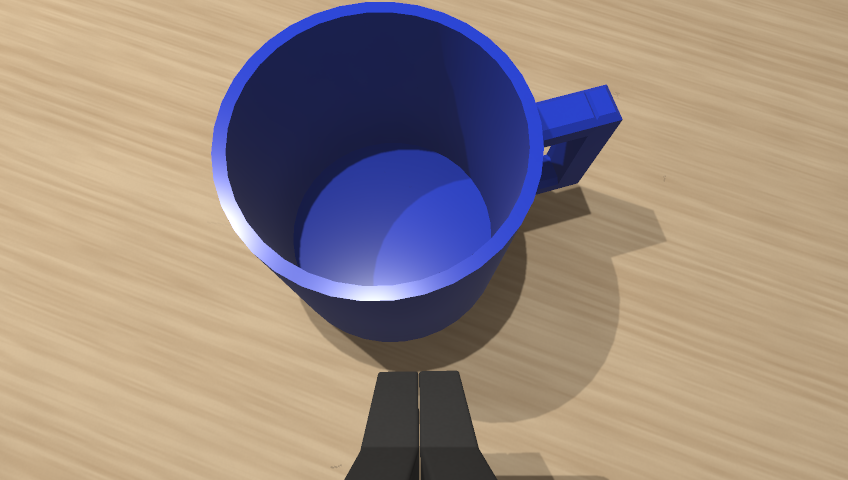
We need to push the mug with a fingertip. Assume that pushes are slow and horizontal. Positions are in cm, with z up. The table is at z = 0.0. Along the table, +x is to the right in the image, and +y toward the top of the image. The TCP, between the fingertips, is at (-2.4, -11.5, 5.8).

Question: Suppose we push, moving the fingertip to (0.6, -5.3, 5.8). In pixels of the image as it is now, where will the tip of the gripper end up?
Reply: (523, 171)

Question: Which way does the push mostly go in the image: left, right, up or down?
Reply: up

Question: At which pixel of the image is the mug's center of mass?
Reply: (405, 200)

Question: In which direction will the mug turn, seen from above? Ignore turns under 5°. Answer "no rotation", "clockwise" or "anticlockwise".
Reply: anticlockwise

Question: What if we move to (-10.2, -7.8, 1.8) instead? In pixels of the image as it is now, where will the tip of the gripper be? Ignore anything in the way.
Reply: (193, 287)

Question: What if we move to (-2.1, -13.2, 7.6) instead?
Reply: (431, 479)

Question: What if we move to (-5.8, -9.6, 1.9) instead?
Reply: (318, 340)

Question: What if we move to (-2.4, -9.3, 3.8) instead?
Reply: (419, 321)

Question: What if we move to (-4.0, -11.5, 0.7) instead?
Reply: (373, 400)
